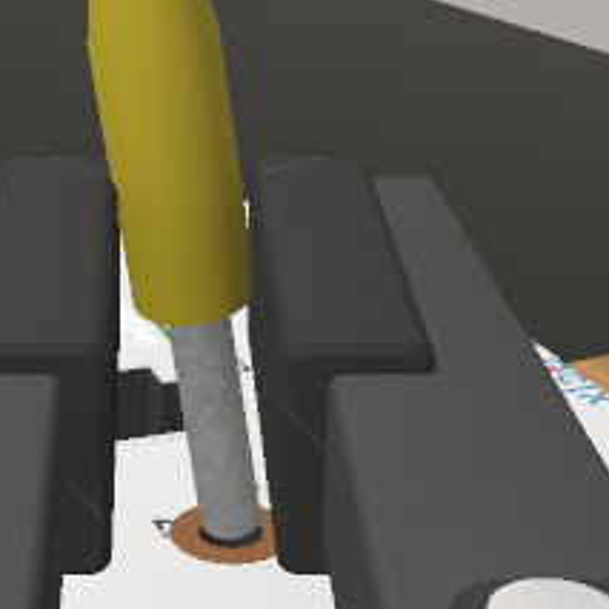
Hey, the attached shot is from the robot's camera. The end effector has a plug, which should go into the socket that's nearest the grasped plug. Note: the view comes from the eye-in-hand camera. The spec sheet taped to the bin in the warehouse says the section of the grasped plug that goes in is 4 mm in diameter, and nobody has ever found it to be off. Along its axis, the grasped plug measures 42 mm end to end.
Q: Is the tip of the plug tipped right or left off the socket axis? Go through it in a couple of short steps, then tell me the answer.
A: Tip at (232, 526)
30 mm back along its center line: (166, 120)
If it were straight, that would be at (238, 91)
The difference has a component of 70.5 px left
At about 16.51 px/mm, that's 70.5 / 16.51 = 4.3 mm
Its back end leans asin(4.3 / 30) = 8° that way, so its tip points right
Answer: right
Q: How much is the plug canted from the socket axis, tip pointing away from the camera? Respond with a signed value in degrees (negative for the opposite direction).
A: 8
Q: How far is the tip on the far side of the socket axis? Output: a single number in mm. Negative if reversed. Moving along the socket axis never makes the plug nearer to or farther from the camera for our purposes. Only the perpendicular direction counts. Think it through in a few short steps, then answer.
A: Tip at (232, 526), socket at (230, 532)
Gap along the axis ≈ 0.4 mm
Pushed straight in, it lands at (232, 532)
Its miss has a component of 0.1 px away from the camera
Scale that way ≈ 7.5 px/mm
Offset = 0.1 / 7.5 = 0.0 mm
Answer: 0.0
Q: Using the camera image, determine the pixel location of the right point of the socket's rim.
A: (263, 533)
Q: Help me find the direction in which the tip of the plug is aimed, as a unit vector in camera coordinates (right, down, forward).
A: [0.15, 0.89, 0.42]
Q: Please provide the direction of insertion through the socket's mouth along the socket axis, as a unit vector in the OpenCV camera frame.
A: [0.00, 0.96, 0.30]
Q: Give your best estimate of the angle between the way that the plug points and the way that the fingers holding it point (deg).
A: 82
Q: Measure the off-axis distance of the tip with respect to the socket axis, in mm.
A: 0.1
